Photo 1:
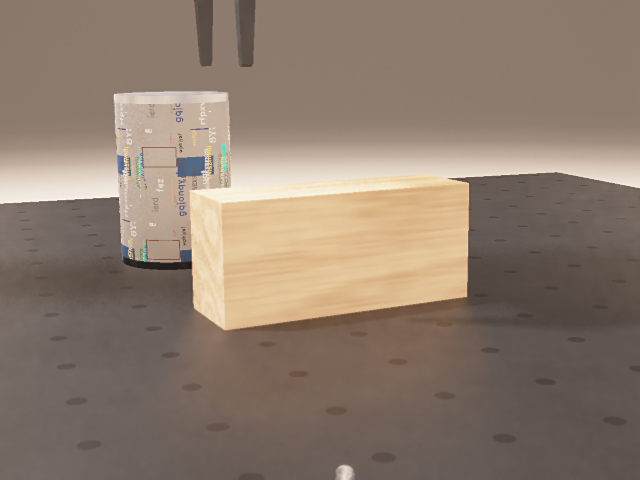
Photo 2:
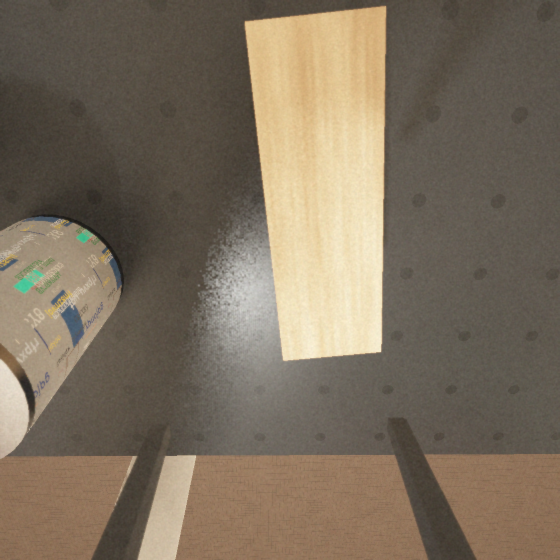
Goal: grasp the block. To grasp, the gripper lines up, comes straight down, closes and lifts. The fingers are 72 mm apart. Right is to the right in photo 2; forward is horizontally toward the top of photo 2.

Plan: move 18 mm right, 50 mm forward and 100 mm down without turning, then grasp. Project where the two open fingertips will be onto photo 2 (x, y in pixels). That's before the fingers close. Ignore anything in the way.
(240, 200) and (384, 197)

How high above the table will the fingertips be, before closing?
28 mm

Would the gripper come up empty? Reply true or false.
false
